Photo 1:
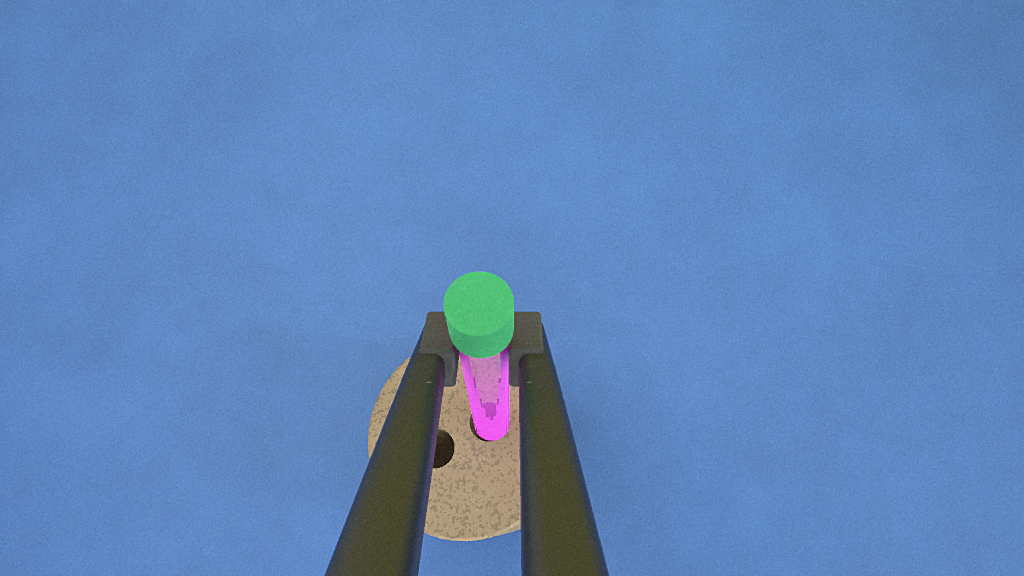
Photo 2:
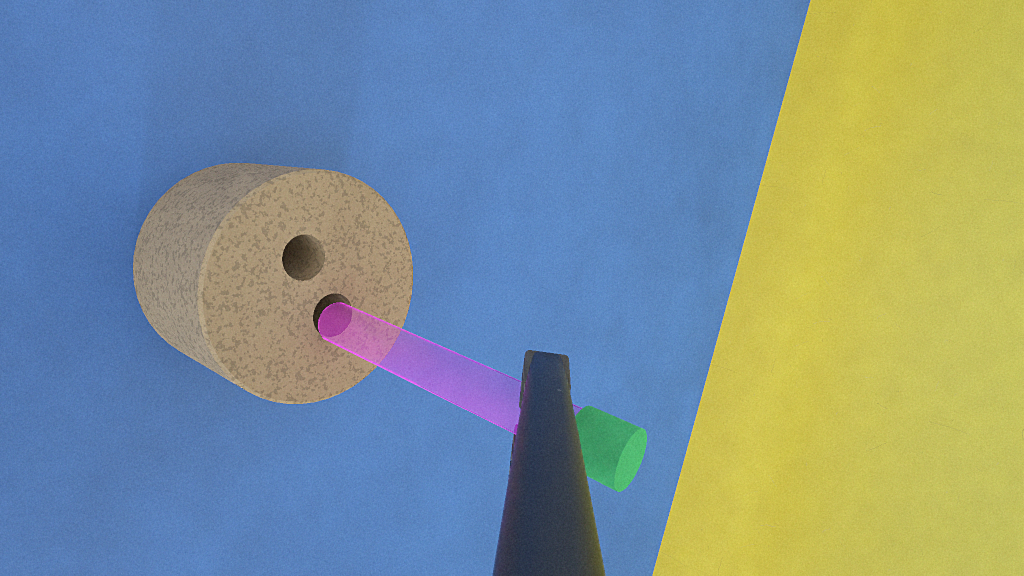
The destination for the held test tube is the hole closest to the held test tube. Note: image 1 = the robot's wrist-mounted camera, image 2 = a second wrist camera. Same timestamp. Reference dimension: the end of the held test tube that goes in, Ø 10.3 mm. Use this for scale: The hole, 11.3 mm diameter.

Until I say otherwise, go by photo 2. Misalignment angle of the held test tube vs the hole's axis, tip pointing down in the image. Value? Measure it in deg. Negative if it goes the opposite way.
-4

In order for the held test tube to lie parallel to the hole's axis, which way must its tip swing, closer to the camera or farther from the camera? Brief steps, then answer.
Tip at (333, 320)
50 mm back along its center line: (485, 391)
If it were straight, that would be at (466, 369)
The difference has a component of 28.1 px farther from the camera
At about 3.27 px/mm, that's 28.1 / 3.27 = 8.6 mm
Its tail end leans asin(8.6 / 50) = 10° that way, so its tip points closer to the camera
=> Farther

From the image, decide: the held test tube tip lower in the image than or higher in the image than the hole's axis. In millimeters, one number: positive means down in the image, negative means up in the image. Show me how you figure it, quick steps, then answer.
Tip at (333, 320), hole at (333, 315)
Gap along the axis ≈ 1.0 mm
Pushed straight in, it lands at (330, 319)
Its miss has a component of 5.2 px down in the image
Scale that way ≈ 3.96 px/mm
Offset = 5.2 / 3.96 = 1.3 mm
=> 1.3
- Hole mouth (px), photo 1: (488, 421)
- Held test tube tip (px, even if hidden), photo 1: (491, 423)
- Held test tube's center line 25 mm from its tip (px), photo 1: (489, 399)
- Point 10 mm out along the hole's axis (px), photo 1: (482, 417)
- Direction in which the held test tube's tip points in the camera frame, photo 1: [0.00, 0.43, 0.90]
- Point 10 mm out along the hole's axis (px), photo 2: (355, 322)
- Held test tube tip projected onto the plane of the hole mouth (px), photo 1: (492, 424)

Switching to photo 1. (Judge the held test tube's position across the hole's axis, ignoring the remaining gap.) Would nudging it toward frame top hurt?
No

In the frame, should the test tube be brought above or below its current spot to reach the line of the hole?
Above

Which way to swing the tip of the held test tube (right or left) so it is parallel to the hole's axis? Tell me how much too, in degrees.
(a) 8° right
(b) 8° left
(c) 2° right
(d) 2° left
a

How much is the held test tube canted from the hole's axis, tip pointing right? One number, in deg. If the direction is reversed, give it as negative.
-8
